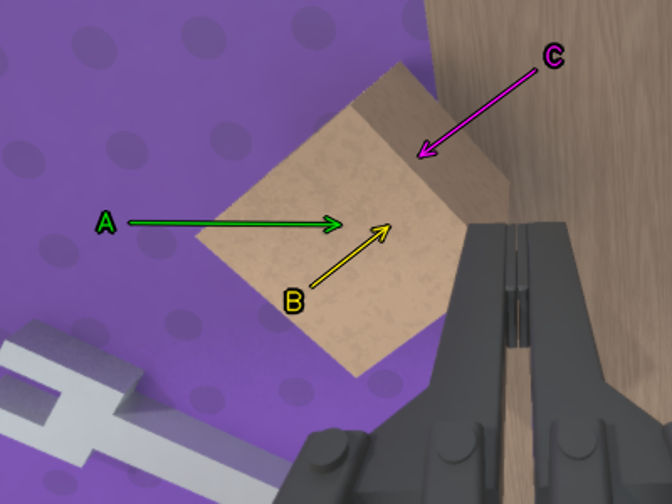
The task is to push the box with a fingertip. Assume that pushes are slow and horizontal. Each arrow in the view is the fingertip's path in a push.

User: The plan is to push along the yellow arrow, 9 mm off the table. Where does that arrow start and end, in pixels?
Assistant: From [311, 286] to [387, 227]

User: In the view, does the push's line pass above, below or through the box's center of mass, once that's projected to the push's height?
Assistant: Below it

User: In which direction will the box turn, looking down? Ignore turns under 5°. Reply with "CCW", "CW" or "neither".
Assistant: CCW
